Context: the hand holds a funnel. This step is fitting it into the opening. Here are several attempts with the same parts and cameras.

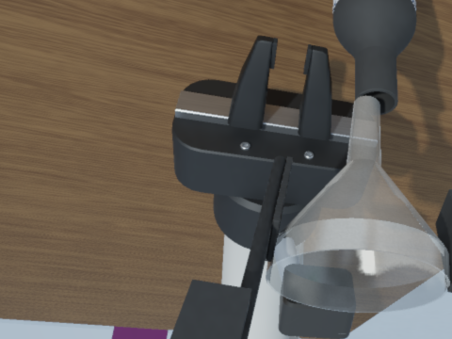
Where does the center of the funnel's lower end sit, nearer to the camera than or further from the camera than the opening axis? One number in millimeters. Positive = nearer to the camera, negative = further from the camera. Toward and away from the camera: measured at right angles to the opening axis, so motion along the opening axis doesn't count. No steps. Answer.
1.1
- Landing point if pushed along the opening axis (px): [366, 101]

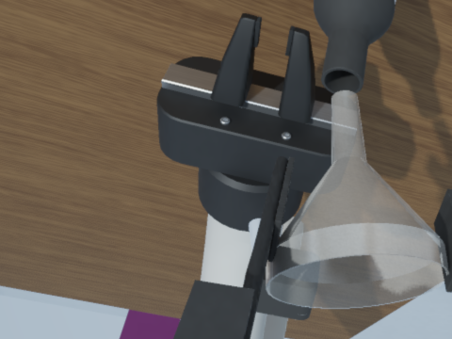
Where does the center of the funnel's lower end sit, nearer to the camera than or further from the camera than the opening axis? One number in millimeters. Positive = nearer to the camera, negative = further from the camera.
4.6
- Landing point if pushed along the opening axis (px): [348, 76]

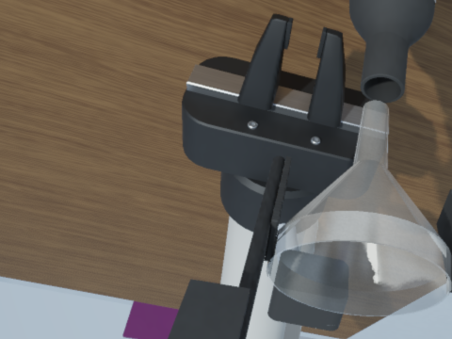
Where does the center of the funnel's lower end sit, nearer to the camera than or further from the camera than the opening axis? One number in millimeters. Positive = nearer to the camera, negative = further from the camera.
-9.5
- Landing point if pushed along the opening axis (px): [376, 103]

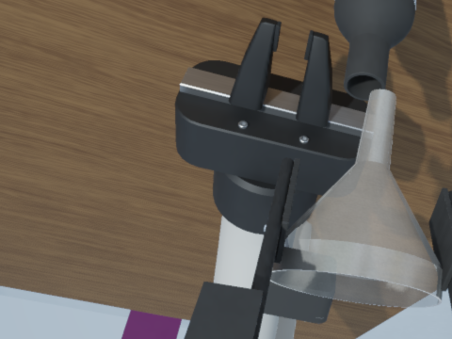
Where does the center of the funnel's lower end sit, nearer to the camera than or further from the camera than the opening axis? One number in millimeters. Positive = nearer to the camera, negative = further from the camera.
9.7
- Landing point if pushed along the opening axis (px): [385, 74]

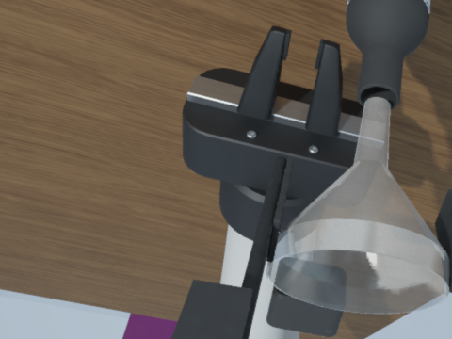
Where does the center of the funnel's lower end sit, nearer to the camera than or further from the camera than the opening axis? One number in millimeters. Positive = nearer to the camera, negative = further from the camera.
0.0
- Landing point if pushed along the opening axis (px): [378, 98]

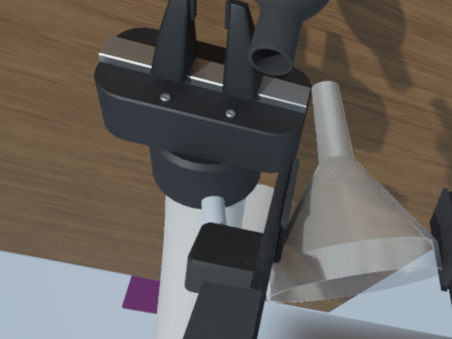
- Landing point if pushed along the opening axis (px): [328, 68]

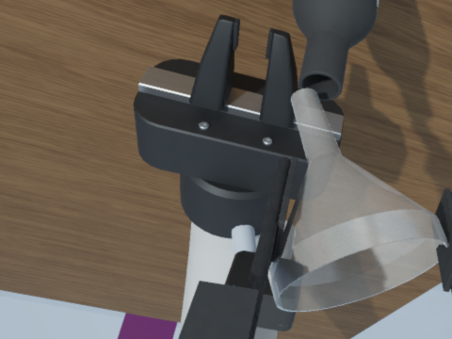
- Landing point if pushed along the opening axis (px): [306, 84]

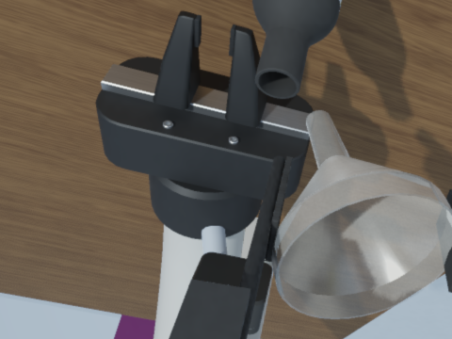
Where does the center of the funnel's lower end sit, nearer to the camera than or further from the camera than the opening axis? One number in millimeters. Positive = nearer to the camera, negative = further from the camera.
-14.2
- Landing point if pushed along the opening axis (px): [319, 115]
